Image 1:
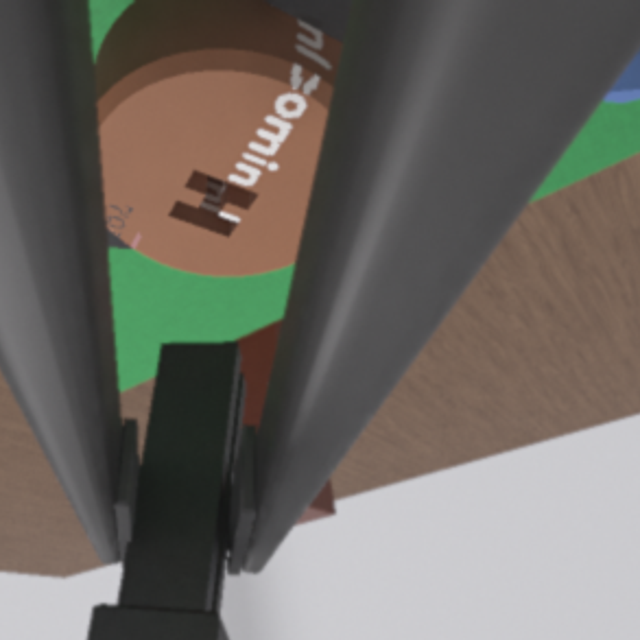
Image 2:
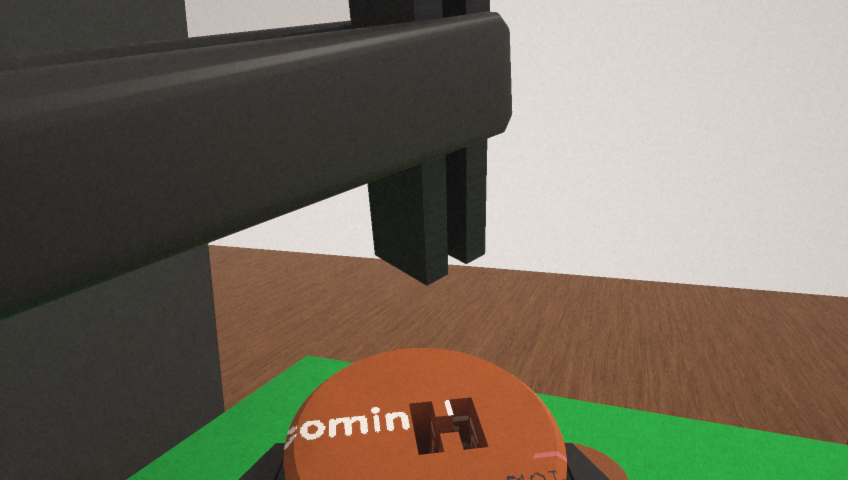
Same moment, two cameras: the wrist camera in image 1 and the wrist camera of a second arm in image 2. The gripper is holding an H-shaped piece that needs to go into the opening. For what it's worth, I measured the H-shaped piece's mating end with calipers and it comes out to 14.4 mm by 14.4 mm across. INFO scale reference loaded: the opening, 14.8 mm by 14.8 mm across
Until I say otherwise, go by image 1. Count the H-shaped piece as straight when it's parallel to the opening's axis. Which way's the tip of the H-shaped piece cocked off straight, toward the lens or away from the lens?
Away

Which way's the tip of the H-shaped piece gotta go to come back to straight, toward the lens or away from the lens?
Toward

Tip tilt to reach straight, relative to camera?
5° toward the camera.

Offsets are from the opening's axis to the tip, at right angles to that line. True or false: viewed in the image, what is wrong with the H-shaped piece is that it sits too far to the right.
True

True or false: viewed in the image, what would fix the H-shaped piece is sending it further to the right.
False

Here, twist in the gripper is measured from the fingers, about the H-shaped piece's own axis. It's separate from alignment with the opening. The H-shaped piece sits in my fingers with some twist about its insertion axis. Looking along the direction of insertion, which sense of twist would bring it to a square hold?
Clockwise

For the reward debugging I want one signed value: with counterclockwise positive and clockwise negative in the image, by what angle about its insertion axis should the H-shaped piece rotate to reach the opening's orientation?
-33°

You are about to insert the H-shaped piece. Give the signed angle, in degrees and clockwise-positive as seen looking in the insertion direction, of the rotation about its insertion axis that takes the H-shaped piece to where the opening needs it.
+33°

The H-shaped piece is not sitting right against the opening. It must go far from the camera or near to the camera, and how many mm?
Far from the camera, by 4.6 mm.

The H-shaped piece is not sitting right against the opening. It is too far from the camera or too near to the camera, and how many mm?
Too near to the camera, by 4.6 mm.

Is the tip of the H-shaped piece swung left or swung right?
It's swung right.
